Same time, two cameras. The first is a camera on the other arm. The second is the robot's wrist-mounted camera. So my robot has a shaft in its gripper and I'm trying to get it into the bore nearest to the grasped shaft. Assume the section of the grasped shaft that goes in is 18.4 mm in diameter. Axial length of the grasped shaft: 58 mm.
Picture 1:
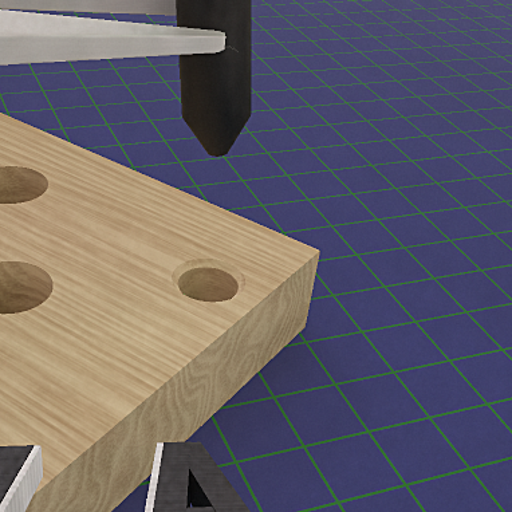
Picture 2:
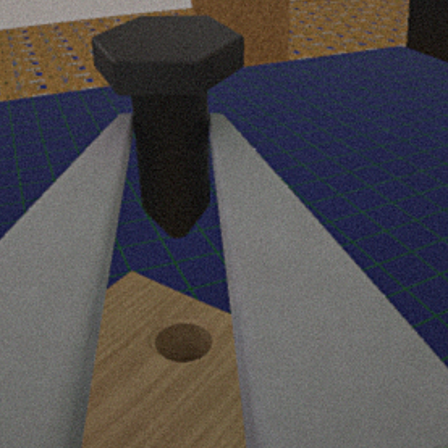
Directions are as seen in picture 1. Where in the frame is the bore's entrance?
(208, 279)

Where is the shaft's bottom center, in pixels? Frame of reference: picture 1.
(217, 151)

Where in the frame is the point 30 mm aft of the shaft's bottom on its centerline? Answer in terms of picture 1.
(214, 42)

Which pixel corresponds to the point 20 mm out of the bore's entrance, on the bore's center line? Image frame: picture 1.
(214, 223)

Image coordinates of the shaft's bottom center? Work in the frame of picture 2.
(177, 231)

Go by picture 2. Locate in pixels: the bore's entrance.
(183, 337)

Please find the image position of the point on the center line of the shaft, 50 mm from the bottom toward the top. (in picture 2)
(167, 66)

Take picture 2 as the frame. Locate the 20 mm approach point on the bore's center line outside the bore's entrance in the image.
(181, 291)

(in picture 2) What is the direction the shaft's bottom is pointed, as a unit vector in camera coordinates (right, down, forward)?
[0.05, 0.90, 0.43]

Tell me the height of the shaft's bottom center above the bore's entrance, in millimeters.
43.0 mm

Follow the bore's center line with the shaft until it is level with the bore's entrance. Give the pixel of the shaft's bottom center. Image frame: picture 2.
(182, 339)

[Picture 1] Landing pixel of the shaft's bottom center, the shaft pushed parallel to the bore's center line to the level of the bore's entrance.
(205, 279)

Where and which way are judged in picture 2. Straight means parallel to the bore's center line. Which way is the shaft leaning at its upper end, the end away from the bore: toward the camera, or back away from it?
Toward the camera

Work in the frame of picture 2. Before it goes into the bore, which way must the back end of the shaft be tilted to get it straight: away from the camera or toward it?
The back end must be tilted 7° away from the camera.

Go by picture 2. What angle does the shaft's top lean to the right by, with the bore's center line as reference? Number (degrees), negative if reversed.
-1
